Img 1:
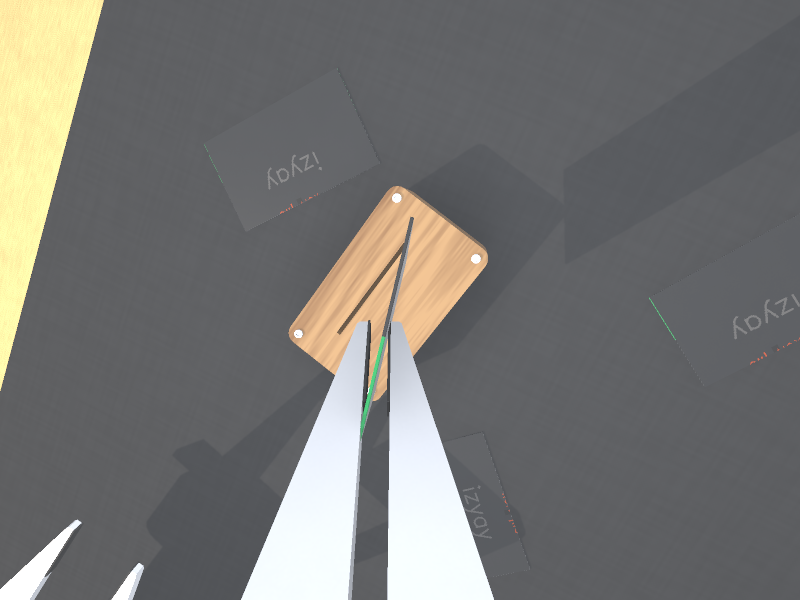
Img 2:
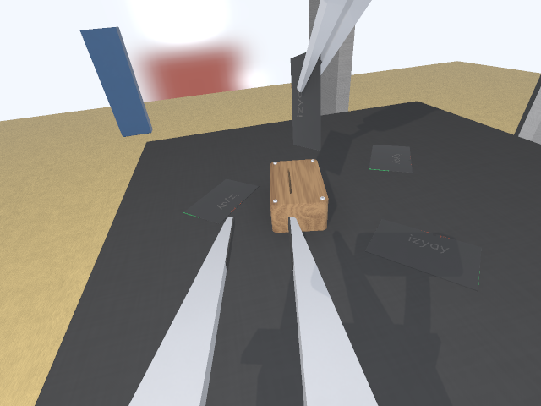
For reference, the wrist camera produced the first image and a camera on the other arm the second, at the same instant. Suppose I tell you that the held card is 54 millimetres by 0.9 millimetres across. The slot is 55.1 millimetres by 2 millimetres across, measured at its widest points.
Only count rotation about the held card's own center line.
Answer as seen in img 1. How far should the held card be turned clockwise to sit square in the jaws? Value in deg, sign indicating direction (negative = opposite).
-13
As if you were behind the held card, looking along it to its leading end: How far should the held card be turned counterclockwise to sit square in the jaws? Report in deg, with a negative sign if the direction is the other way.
+13
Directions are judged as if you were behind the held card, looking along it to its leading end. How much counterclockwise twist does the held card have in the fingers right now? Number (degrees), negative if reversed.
-13
